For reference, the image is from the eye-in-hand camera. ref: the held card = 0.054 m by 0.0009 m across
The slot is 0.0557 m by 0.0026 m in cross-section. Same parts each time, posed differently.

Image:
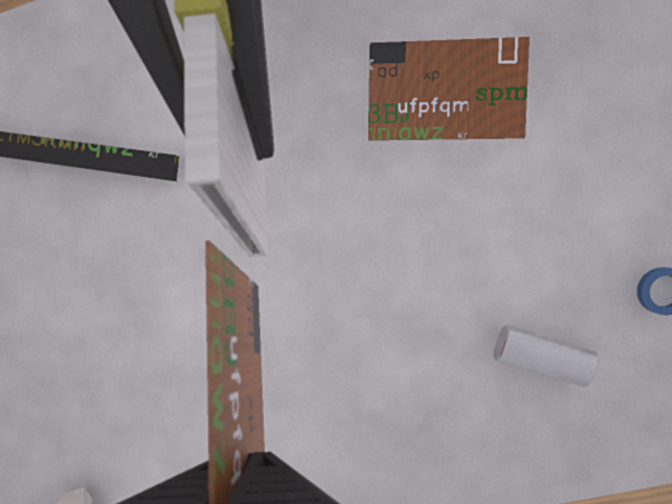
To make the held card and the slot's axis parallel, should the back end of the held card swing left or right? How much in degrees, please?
0°

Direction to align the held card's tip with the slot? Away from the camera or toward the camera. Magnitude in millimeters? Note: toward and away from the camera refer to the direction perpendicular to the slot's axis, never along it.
Away, 0.4 mm
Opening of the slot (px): (237, 229)
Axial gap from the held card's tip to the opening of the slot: 9.9 mm

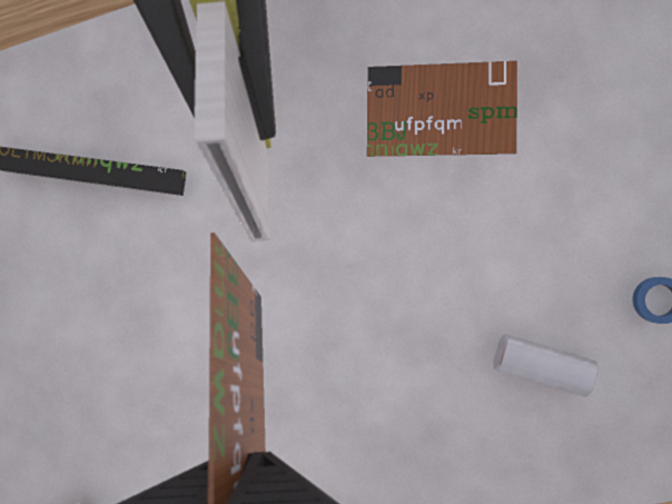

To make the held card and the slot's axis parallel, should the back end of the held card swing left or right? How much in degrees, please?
0°

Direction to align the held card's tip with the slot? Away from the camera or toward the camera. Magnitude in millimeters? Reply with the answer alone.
0.0 mm
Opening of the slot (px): (240, 202)
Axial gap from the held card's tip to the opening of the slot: 18.9 mm

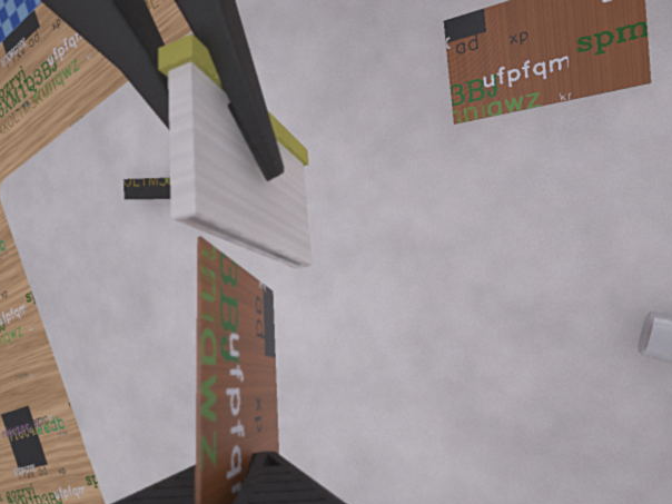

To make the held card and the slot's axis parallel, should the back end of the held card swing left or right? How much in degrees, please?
Right, 2°

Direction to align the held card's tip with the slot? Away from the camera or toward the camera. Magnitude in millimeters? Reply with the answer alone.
Away, 5.5 mm
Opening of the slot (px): (257, 247)
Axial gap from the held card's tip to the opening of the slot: 7.0 mm

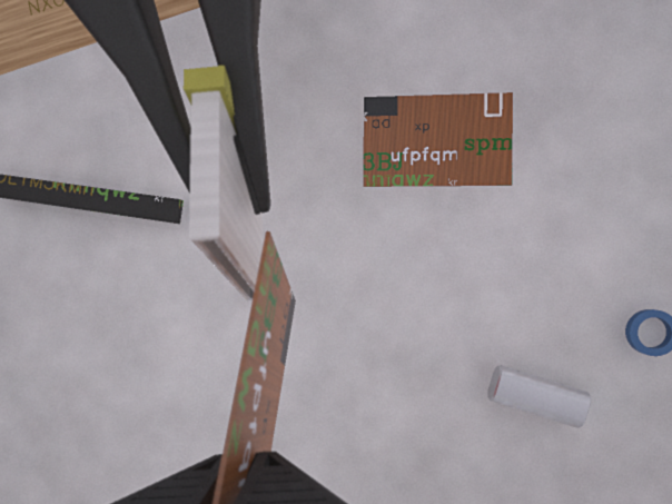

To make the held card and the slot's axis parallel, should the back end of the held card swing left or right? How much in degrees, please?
Right, 12°

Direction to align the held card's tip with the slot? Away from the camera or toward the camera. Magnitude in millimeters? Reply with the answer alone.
Away, 7.9 mm
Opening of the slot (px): (235, 276)
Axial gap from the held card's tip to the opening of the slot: 1.6 mm

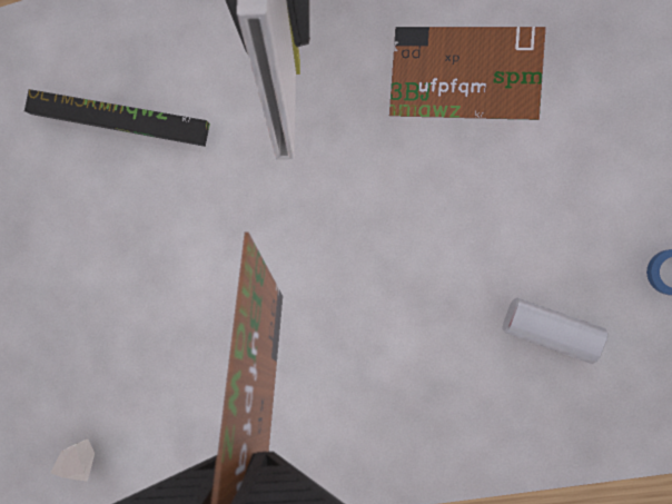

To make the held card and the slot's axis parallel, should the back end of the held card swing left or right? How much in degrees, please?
Right, 4°

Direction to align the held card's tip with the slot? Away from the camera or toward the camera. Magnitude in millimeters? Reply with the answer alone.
Toward, 3.9 mm
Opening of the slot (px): (272, 103)
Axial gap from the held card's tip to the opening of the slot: 46.0 mm
